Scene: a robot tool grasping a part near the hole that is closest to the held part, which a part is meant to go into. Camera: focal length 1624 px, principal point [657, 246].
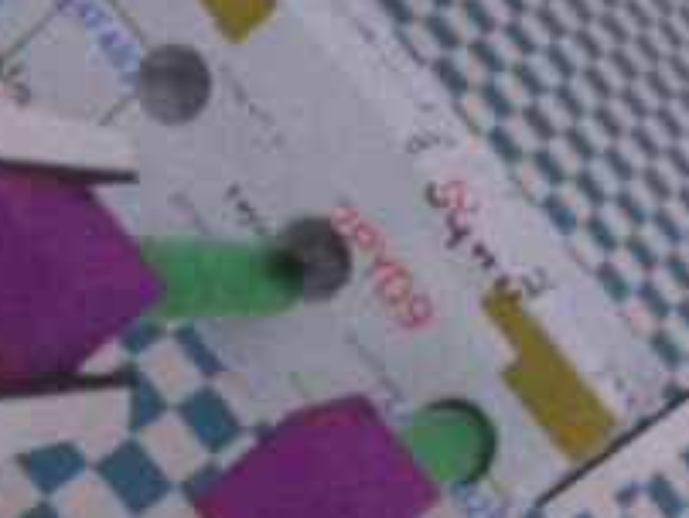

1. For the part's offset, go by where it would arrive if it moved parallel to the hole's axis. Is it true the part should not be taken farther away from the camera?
Yes

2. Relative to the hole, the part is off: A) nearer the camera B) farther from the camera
B

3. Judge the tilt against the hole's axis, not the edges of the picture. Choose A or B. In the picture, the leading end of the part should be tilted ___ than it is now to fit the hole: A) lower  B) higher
B

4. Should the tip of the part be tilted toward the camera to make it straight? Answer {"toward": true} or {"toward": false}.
{"toward": true}

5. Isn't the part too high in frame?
No
